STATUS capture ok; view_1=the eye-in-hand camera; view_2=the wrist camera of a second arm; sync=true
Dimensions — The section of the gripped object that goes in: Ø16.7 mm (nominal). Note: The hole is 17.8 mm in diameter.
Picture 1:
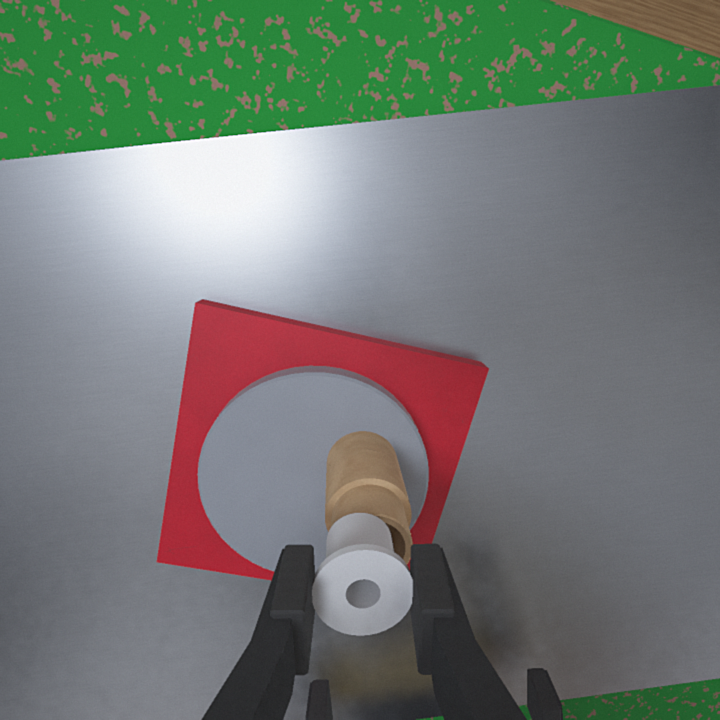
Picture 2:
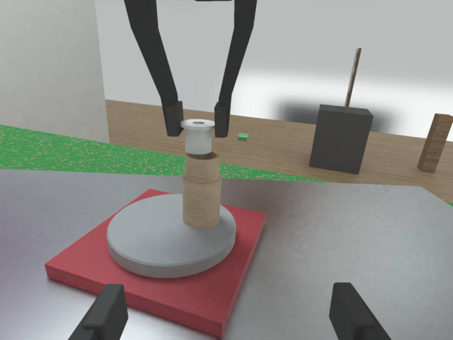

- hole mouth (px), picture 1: (372, 550)
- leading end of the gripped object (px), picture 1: (359, 541)
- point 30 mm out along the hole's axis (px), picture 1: (384, 650)
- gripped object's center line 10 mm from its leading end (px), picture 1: (361, 568)
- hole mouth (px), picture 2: (202, 155)
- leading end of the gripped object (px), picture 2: (198, 150)
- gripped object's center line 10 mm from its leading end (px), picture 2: (198, 135)
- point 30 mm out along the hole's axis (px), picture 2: (203, 107)
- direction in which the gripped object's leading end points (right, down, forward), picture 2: [-0.06, 0.93, 0.37]
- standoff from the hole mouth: 1.5 mm
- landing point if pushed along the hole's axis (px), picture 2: (198, 152)
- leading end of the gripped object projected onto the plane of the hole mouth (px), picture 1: (358, 537)
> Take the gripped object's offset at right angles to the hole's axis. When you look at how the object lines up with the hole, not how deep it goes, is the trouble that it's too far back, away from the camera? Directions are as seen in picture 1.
No
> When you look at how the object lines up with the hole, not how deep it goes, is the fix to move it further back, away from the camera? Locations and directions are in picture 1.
Yes
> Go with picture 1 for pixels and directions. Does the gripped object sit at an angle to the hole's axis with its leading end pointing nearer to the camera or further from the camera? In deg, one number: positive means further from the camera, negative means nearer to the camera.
1
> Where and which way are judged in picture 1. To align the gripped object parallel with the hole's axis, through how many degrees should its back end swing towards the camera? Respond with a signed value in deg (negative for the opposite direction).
-1
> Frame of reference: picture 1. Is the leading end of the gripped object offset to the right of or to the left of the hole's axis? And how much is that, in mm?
3.2 mm left
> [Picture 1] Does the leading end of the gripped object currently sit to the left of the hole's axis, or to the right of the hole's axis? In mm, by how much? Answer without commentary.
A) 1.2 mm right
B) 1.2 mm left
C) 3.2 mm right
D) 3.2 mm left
D
